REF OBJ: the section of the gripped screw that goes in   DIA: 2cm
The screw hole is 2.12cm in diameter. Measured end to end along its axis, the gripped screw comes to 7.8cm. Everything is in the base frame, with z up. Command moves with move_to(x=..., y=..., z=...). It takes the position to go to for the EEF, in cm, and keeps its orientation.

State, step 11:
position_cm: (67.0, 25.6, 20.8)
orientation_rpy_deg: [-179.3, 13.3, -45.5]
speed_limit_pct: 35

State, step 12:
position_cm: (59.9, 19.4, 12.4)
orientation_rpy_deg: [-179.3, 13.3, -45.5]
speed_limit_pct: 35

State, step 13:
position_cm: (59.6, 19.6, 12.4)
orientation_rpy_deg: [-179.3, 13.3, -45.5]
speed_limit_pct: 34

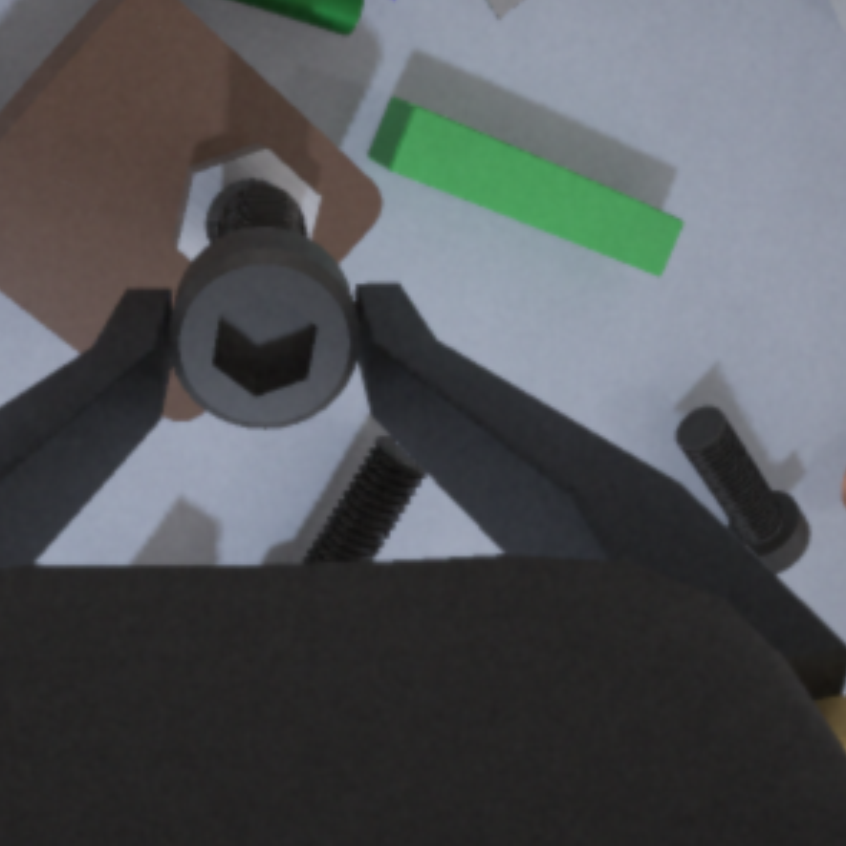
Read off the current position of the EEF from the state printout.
(59.6, 19.6, 12.4)

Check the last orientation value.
[-179.3, 13.3, -45.5]

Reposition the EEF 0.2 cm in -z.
move_to(x=59.6, y=19.6, z=12.2)
